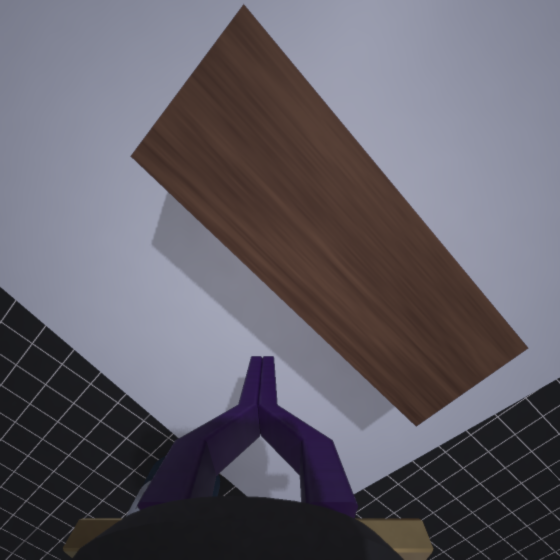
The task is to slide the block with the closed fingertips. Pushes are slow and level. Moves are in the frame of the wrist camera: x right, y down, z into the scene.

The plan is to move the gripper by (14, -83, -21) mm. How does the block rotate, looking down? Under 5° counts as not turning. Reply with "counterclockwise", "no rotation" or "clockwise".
clockwise

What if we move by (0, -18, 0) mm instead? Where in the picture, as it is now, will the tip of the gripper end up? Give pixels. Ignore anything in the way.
(263, 336)

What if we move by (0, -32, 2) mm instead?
(263, 306)
